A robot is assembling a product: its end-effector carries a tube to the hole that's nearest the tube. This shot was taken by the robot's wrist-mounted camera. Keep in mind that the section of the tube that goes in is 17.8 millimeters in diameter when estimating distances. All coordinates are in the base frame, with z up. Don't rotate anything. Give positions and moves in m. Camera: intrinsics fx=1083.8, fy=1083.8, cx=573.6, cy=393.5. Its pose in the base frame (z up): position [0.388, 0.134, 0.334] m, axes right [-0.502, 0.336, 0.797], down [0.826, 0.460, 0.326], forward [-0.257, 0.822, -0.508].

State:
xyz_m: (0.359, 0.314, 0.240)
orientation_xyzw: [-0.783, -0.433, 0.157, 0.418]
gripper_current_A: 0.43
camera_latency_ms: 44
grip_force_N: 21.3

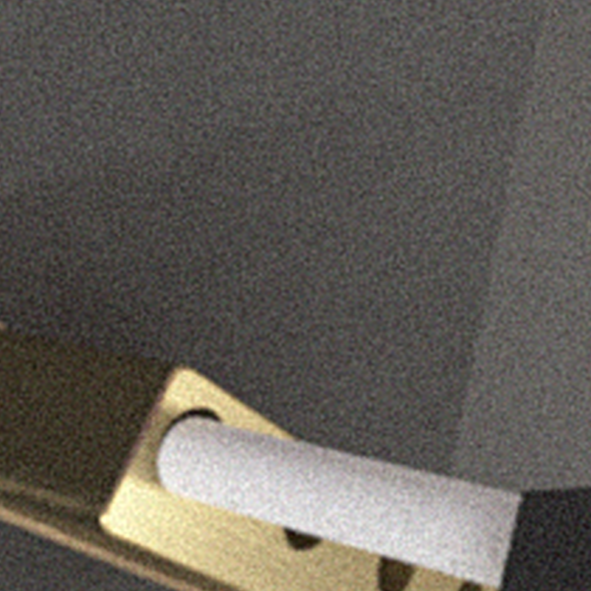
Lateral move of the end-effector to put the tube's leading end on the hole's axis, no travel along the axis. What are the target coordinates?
(0.357, 0.315, 0.240)
